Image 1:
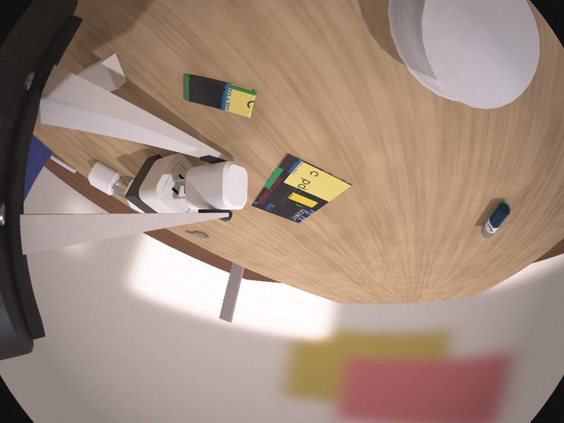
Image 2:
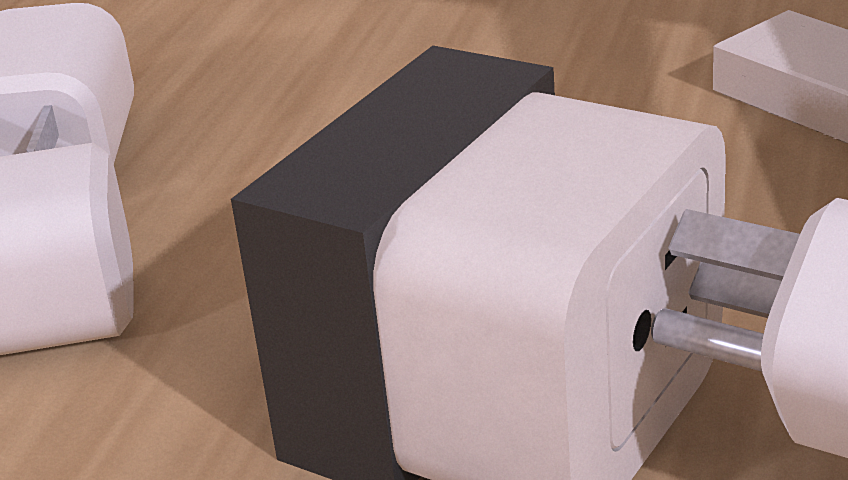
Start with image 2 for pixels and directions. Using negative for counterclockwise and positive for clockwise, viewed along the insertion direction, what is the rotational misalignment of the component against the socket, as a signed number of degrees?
-30°
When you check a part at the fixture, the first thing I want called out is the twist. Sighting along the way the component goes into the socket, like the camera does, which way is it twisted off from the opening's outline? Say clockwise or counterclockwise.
counterclockwise
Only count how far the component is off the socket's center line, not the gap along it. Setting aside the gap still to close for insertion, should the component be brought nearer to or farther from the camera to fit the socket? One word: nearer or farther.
farther
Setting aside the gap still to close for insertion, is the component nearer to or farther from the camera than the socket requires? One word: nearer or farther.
nearer
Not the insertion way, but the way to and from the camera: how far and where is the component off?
1.4 mm too close to the camera
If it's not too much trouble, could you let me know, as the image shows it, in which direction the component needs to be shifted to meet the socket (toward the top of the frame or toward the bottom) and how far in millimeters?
Toward the bottom of the frame, 3.2 mm
